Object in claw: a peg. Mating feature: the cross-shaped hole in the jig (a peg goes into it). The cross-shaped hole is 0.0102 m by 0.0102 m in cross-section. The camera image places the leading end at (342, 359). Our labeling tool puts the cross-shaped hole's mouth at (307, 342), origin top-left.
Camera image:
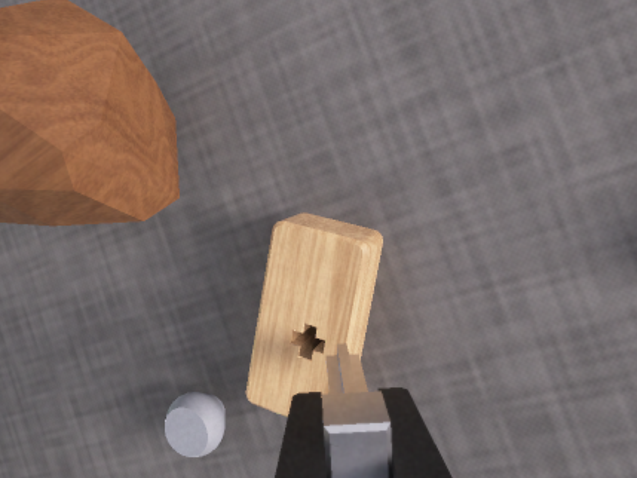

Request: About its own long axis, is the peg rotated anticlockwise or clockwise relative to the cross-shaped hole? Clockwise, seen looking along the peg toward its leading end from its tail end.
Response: Anticlockwise
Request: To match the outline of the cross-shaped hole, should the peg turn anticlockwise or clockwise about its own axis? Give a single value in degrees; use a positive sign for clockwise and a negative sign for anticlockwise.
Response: 14
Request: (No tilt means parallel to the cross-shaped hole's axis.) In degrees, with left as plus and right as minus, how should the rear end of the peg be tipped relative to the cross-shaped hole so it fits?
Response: +21°
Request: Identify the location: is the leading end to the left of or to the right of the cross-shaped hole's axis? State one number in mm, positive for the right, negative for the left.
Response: 13.3
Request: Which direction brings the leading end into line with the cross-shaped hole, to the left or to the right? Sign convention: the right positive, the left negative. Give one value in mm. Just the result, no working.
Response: -13.3
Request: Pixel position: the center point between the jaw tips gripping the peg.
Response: (349, 396)
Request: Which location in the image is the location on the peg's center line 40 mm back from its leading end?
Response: (355, 434)
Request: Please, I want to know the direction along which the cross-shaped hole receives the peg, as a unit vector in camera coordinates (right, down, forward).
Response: [0.35, -0.07, 0.93]
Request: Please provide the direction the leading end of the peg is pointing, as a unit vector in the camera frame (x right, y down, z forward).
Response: [-0.01, -0.05, 1.00]
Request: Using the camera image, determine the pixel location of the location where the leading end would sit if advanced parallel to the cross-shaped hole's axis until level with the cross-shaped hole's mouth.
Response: (351, 348)
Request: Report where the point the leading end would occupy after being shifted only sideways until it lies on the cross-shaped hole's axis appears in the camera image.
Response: (297, 352)
